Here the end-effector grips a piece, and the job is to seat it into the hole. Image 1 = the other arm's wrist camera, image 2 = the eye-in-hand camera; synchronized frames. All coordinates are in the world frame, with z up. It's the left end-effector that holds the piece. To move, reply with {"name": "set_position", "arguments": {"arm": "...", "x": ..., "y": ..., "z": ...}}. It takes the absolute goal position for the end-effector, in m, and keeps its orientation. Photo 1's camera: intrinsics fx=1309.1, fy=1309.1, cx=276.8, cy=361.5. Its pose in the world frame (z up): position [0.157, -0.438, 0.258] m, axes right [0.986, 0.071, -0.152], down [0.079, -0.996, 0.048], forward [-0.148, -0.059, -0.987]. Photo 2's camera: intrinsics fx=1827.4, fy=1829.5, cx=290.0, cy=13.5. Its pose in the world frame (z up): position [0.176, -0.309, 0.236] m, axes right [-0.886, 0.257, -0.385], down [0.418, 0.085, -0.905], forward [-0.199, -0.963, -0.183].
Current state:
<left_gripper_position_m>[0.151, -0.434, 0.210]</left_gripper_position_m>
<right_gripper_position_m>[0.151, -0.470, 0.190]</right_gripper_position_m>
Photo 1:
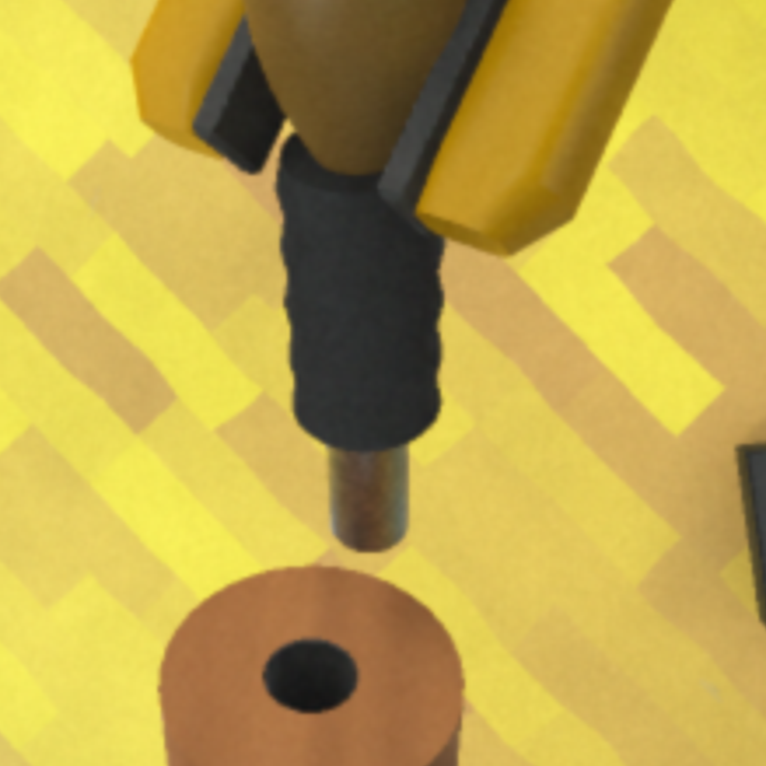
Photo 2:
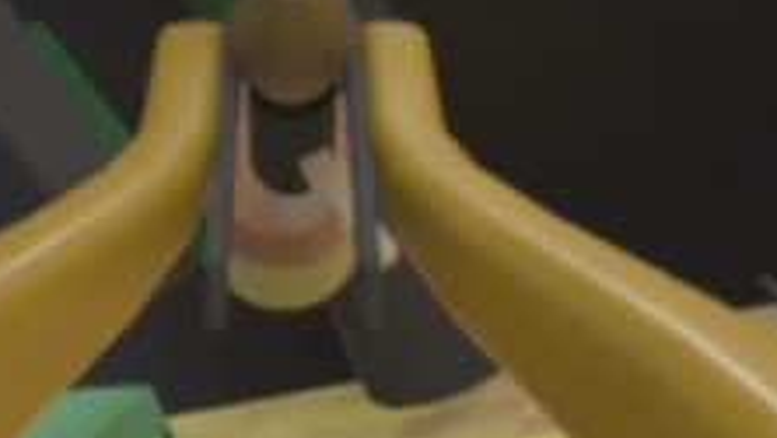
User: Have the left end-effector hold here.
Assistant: {"name": "set_position", "arguments": {"arm": "left", "x": 0.151, "y": -0.434, "z": 0.210}}
